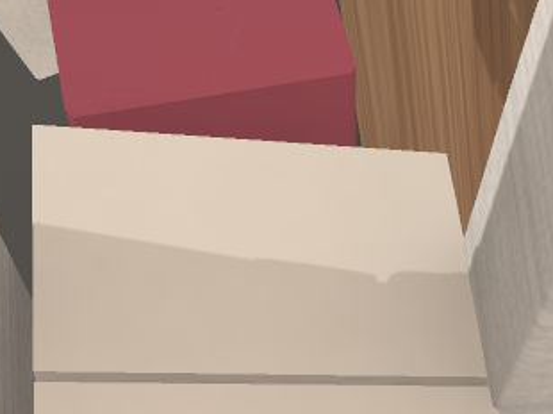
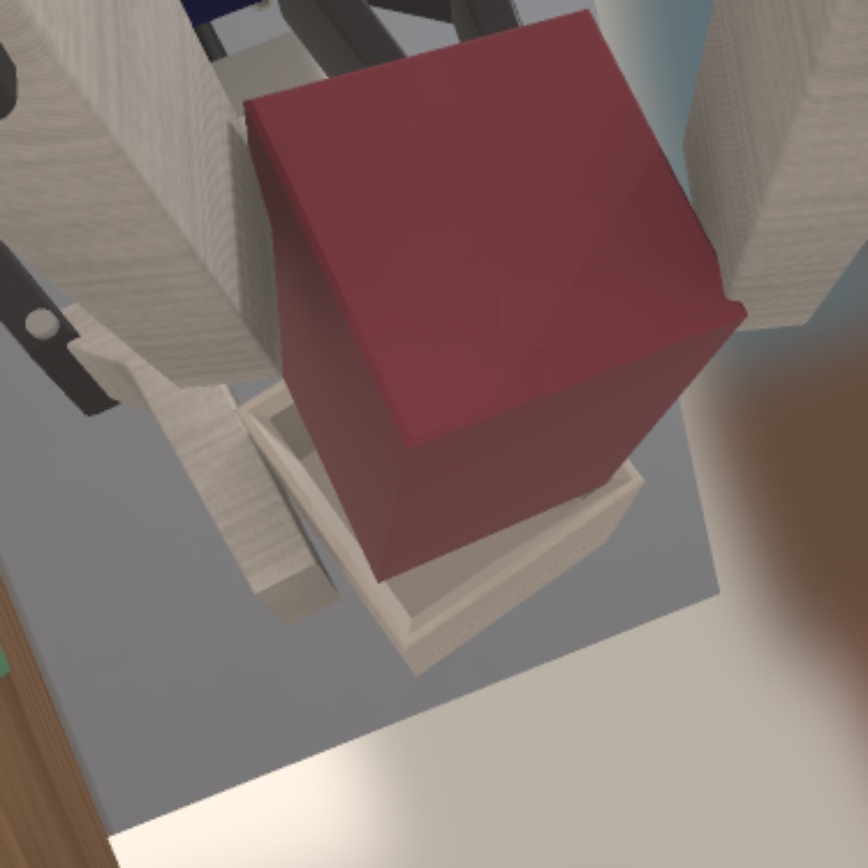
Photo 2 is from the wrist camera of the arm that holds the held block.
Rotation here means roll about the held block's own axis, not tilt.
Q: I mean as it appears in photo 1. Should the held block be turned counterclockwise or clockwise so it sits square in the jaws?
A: counterclockwise
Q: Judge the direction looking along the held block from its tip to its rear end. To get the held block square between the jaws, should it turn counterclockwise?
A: yes
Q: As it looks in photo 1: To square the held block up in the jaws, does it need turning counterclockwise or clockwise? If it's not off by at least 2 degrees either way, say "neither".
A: counterclockwise
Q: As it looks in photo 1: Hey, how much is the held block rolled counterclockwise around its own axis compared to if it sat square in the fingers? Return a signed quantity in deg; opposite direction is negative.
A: -19
